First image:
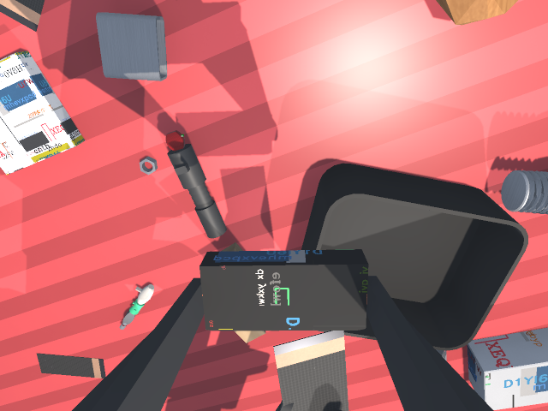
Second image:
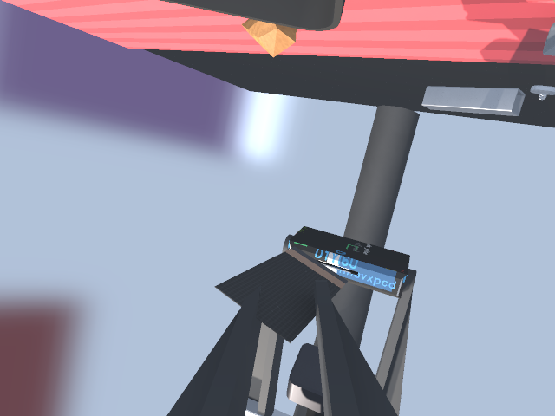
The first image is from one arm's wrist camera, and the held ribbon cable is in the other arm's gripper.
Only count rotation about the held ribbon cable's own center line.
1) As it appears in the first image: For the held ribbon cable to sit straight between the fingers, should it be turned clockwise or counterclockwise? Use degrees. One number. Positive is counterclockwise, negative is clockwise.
-29
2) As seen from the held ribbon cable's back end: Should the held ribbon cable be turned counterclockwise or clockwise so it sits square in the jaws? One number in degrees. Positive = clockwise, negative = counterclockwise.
-29
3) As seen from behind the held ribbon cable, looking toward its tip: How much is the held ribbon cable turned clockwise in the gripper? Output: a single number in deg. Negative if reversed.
29
